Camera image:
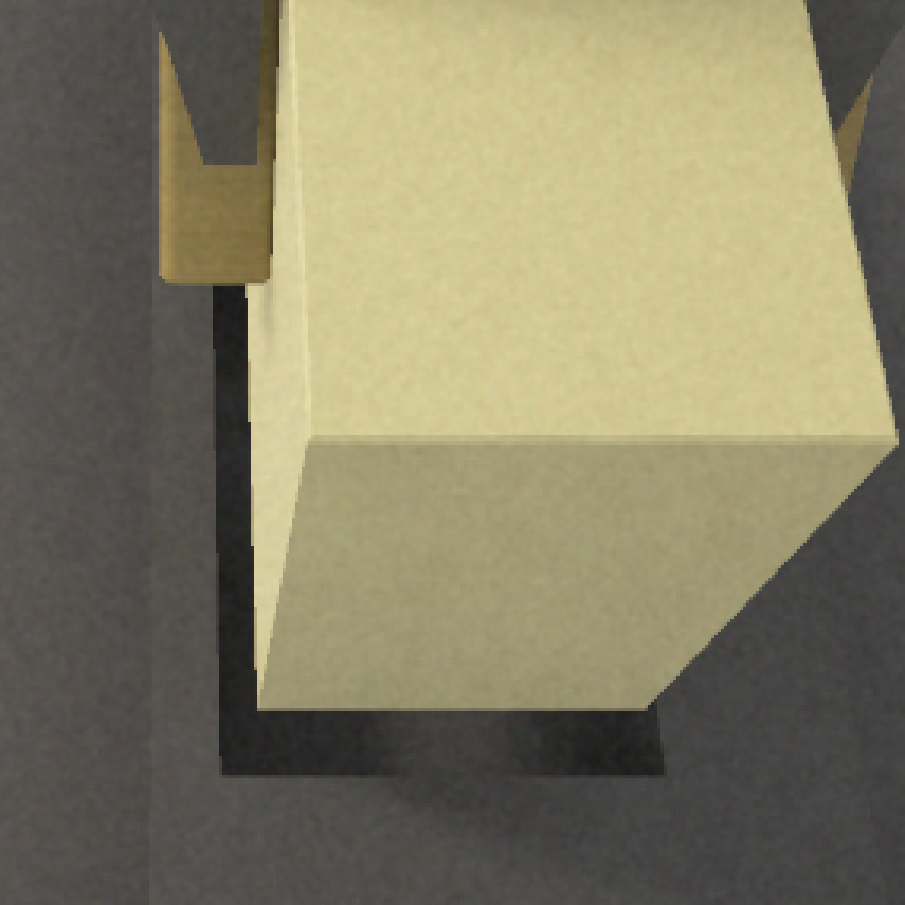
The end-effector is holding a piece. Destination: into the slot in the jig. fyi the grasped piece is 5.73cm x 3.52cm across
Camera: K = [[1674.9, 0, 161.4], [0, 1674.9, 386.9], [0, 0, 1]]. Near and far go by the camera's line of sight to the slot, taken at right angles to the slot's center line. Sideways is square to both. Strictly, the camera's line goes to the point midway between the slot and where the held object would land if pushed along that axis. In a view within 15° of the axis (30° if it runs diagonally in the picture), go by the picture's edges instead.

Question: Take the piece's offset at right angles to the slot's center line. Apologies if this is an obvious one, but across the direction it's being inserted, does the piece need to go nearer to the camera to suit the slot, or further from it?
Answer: nearer

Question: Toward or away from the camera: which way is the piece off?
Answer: Away from the camera

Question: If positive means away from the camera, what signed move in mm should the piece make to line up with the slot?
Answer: -1.2 mm
